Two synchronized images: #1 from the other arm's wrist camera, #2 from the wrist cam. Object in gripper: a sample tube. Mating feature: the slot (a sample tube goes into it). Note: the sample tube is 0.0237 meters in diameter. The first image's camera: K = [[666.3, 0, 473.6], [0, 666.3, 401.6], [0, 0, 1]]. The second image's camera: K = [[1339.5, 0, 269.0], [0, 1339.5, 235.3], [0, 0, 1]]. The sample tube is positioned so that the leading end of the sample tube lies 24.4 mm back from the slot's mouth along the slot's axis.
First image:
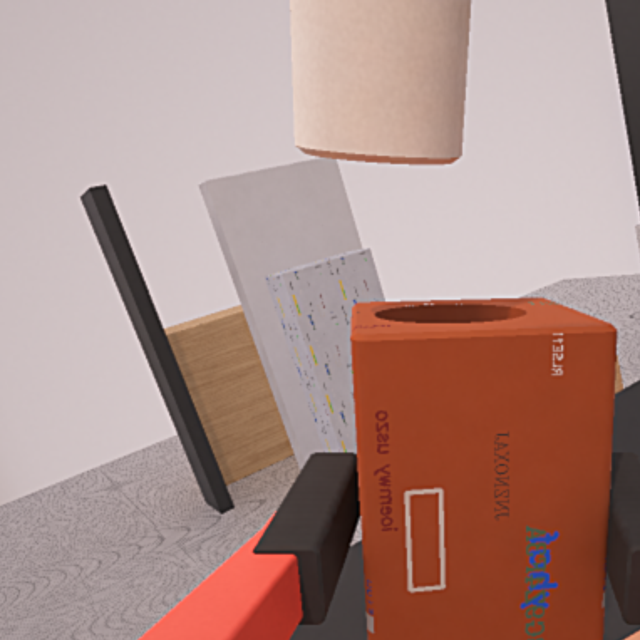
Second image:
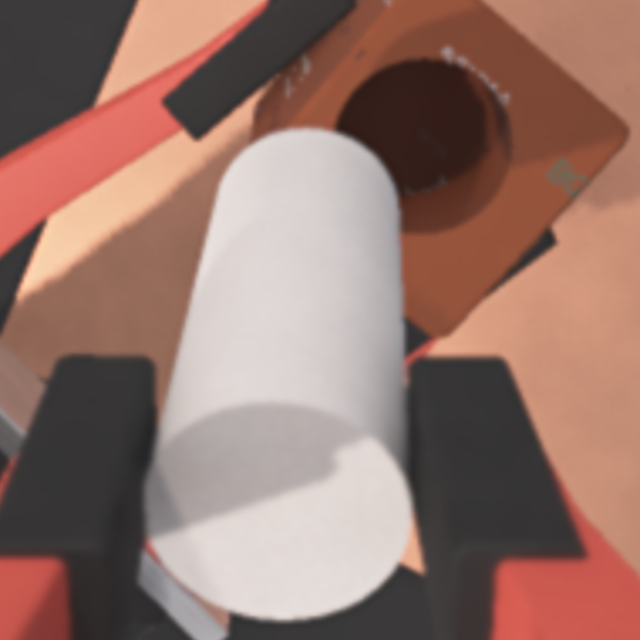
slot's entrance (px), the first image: (450, 312)
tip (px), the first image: (379, 157)
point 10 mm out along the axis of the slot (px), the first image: (449, 254)
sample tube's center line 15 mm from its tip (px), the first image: (381, 39)
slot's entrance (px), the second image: (421, 148)
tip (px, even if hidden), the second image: (307, 210)
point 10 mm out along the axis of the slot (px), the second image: (429, 164)
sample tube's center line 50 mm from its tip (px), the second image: (285, 427)
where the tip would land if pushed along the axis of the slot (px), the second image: (304, 165)
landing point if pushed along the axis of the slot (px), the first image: (386, 325)

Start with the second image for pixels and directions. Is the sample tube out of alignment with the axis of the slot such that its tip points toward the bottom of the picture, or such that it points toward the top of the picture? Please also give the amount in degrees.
up, 9 deg

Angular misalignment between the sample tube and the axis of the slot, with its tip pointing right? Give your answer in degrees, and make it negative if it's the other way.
3

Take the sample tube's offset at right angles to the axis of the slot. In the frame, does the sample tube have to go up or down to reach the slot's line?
It has to go up in the frame.

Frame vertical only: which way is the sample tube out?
Toward the bottom

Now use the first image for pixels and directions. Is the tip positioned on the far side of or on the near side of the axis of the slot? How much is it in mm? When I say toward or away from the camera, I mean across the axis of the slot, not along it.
near side, 14 mm

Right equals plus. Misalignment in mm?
-11 mm

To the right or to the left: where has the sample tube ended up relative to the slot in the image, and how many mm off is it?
To the left, 11 mm
